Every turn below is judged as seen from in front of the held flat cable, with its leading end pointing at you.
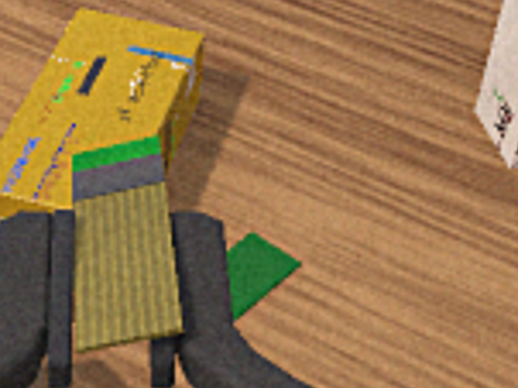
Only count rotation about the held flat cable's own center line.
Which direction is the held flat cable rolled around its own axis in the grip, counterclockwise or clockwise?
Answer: Clockwise
